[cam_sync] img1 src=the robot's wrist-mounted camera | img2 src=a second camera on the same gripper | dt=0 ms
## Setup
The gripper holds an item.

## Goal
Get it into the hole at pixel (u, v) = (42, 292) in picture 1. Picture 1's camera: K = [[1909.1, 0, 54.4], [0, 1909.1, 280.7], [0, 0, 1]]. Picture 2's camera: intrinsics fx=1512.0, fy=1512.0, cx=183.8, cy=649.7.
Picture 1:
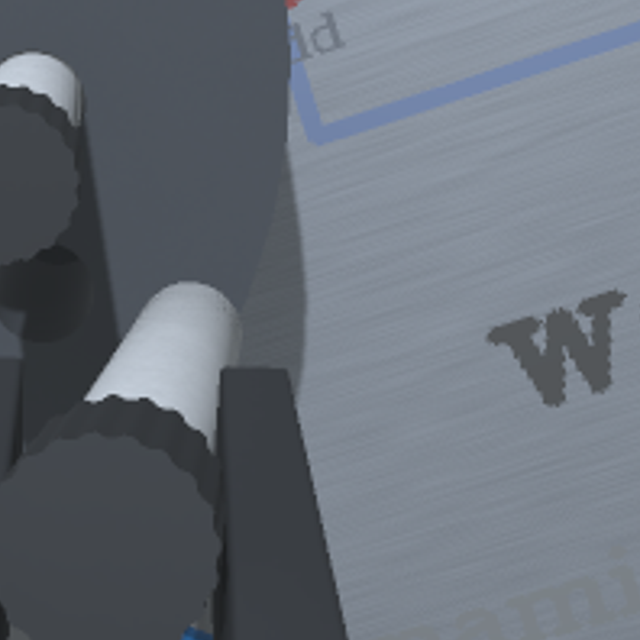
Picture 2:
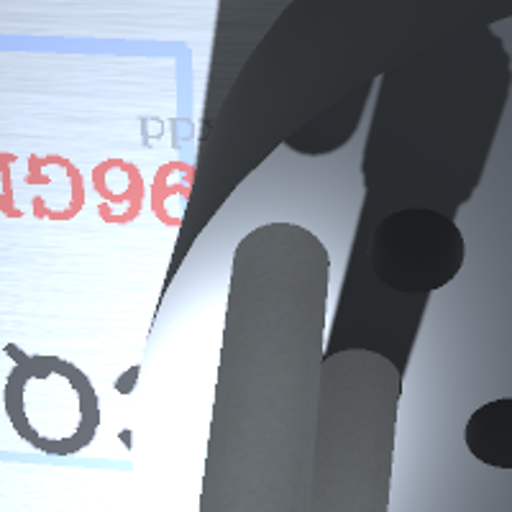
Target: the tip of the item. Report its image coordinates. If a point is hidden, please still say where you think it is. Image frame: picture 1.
(189, 333)

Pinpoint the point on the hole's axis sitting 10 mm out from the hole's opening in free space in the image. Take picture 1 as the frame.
(37, 313)

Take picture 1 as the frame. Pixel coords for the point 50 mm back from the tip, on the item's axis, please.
(156, 414)

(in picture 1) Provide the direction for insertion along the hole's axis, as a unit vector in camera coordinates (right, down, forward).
[0.04, -0.22, 0.97]

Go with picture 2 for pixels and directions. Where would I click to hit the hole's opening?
(416, 251)

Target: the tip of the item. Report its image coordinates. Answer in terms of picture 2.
(281, 258)

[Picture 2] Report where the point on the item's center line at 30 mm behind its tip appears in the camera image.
(261, 444)

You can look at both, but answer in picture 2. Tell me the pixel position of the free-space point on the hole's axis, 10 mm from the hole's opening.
(412, 296)

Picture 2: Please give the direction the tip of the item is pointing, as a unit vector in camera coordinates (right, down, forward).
[0.11, -0.80, 0.59]

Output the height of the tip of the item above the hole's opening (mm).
13.8 mm

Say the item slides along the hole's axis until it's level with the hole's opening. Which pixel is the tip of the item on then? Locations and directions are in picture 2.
(294, 197)

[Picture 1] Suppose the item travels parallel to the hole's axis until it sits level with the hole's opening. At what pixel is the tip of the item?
(187, 303)

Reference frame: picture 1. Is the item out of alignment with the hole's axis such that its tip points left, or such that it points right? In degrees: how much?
right, 5°

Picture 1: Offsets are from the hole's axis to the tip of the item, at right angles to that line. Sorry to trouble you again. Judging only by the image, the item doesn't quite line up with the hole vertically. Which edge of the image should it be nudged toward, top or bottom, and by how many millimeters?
Top, 1.1 mm

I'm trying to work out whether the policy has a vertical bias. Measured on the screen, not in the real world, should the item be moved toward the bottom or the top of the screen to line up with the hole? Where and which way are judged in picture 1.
Top

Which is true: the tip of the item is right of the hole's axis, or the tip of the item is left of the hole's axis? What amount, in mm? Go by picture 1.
right, 16.7 mm

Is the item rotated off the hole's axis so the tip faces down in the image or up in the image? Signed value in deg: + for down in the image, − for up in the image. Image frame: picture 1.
7

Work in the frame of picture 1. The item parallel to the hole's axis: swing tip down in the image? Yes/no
no

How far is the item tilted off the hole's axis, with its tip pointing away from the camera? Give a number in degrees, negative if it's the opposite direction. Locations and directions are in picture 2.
-8
